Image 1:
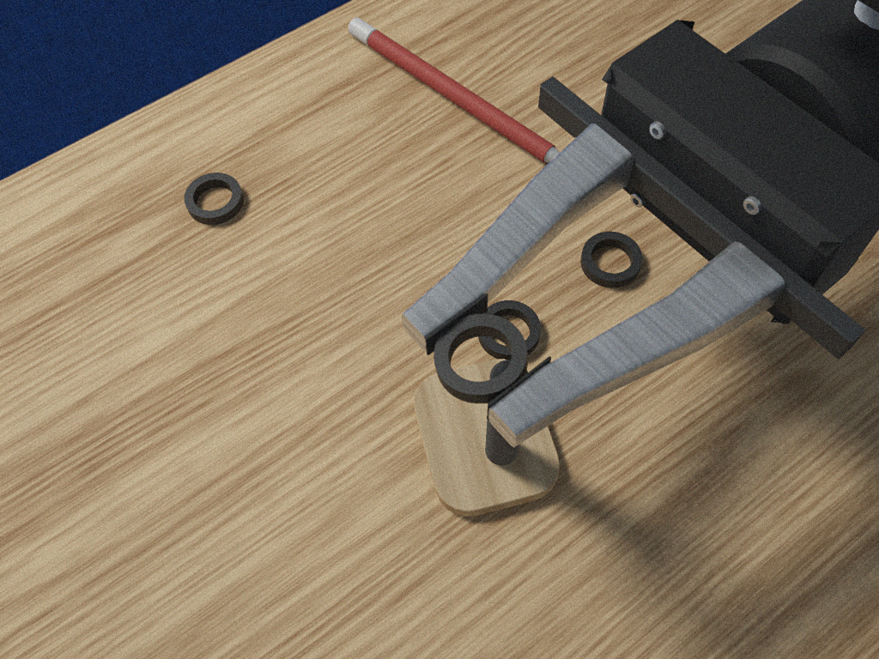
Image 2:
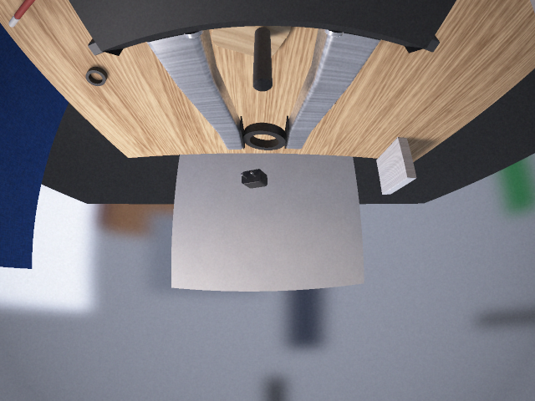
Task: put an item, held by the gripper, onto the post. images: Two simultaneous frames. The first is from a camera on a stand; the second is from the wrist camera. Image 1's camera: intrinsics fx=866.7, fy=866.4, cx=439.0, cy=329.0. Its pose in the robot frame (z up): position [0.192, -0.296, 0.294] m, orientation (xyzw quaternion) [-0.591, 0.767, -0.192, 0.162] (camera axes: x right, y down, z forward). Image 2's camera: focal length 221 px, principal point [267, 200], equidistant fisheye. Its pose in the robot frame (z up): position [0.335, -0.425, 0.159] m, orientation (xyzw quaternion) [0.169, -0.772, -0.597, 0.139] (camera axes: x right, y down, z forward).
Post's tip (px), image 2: [262, 86]
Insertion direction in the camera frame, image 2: [-0.01, -0.97, 0.25]
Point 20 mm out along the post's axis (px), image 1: [513, 343]
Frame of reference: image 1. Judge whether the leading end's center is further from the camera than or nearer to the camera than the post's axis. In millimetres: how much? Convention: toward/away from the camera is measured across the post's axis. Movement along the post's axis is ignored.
Nearer, 9.5 mm
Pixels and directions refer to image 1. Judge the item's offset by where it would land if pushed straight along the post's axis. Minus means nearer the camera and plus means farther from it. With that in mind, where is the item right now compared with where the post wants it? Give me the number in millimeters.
-9.5 mm
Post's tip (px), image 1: [509, 375]
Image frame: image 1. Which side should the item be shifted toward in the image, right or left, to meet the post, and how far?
Right, 7.9 mm
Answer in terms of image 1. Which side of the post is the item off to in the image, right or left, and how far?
Left, 7.9 mm
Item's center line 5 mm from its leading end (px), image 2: [264, 141]
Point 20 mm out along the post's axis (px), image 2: [262, 112]
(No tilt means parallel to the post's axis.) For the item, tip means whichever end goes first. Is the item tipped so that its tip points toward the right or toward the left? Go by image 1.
Its tip points toward the right.
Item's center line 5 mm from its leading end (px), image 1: [480, 353]
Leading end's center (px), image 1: [481, 363]
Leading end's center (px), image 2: [265, 133]
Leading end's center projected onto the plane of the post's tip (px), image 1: [480, 403]
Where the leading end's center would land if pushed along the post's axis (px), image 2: [264, 99]
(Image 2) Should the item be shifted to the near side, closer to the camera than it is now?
Yes
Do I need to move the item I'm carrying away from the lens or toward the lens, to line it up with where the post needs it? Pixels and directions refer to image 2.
I need to move it toward the lens.
